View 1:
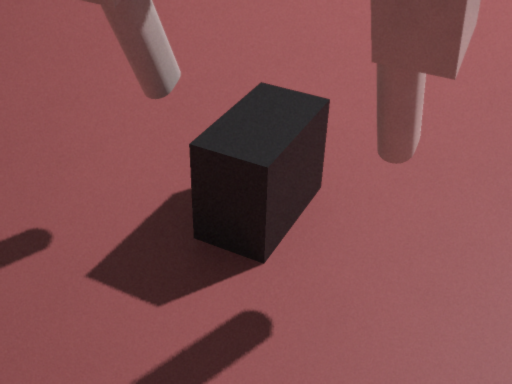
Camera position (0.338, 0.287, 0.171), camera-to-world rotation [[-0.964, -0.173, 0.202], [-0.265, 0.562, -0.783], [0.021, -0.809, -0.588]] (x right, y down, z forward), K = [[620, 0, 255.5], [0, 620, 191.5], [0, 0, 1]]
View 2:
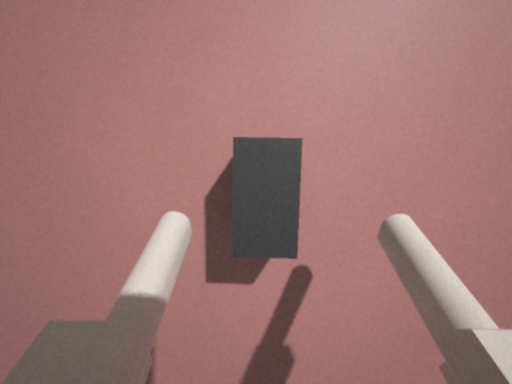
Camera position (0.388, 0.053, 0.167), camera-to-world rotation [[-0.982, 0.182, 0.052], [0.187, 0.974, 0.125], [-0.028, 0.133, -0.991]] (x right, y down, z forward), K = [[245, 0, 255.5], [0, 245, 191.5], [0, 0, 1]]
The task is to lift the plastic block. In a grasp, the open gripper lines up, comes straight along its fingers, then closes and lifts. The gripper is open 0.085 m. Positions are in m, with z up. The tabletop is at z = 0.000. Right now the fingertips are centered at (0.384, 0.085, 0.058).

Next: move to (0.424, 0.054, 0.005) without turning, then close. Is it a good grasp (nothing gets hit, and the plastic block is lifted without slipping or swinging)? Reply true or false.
false

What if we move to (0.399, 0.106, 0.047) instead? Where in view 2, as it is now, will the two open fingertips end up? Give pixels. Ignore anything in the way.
(180, 264) and (345, 266)

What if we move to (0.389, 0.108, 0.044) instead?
(200, 262) and (362, 264)
